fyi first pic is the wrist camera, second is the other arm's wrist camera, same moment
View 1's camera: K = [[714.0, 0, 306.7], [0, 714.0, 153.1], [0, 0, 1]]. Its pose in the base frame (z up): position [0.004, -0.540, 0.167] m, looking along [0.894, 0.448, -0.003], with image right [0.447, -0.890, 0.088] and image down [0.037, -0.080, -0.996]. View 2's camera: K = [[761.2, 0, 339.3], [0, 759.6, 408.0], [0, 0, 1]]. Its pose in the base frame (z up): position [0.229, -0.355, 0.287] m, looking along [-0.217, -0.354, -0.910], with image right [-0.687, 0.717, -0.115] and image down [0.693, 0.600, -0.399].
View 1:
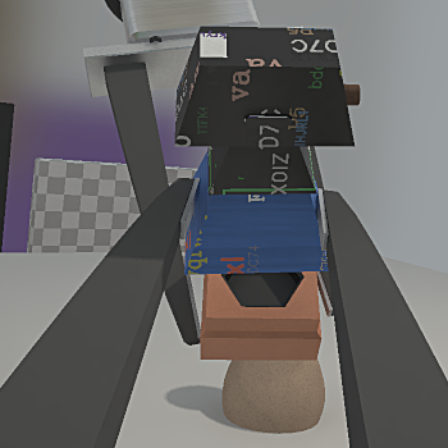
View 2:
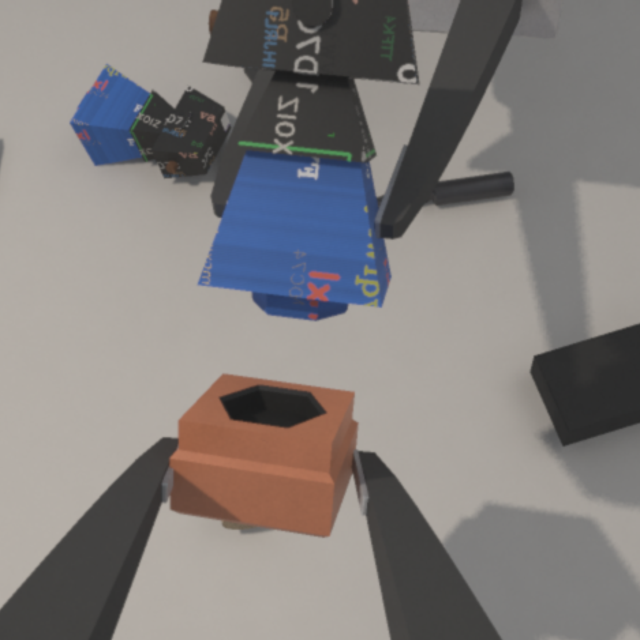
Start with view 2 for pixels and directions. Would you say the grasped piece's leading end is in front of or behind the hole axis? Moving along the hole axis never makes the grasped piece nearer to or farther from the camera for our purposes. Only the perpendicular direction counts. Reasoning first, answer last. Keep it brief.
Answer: View 2: tip at (299, 307), hole at (272, 405)
View 1: tip at (254, 242), hole at (262, 275)
Let g be the gap along the axis, d the offset away from view 2's camera, and s the offset to the right in view 2
s ≈ 5.0 mm
In view 2 it looks 22.5 mm out along the axis: 0.92 g + 0.39 d - 0.01 s = 22.5
In view 1 it looks 9.2 mm out along the axis: 0.58 g - 0.77 d - 0.26 s = 9.2
Solving: g = 23.0 mm, d = 3.7 mm
Final answer: behind
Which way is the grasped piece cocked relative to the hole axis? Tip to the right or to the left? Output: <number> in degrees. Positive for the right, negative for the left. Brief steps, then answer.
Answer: Tip at (299, 307)
50 mm back along its center line: (316, 68)
If it were straight, that would be at (313, 68)
The difference has a component of 3.1 px to the right
At about 4.95 px/mm, that's 3.1 / 4.95 = 0.6 mm
Its rear end leans asin(0.6 / 50) = 1° that way, so its tip points to the left
Final answer: -1
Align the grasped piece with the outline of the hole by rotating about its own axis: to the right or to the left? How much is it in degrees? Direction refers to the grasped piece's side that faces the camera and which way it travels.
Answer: 3° left
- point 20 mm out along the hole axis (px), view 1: (267, 236)
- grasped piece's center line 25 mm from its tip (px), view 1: (258, 184)
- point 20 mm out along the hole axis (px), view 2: (276, 323)
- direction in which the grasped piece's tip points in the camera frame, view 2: [-0.09, 0.92, 0.38]
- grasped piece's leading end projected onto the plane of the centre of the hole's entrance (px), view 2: (293, 400)
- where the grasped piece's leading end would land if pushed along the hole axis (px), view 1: (250, 288)
